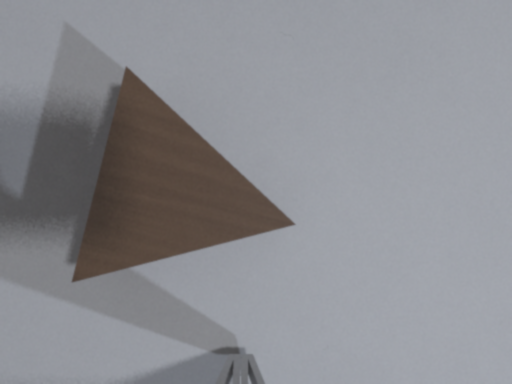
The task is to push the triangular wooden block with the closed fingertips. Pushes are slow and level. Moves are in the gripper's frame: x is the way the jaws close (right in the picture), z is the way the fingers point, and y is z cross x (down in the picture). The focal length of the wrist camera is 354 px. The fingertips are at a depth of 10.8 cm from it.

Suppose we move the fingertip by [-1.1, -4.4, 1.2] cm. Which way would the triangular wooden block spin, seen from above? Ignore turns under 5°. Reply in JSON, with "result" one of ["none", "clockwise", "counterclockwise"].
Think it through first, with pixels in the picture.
The push goes from [240, 361] to [206, 212].
In the picture, it goes mostly up.
The center of mass is at [173, 190].
The push's line passes right of the center of mass.
Pushing up, right of the center of mass, turns it counterclockwise.
Answer: {"result": "counterclockwise"}
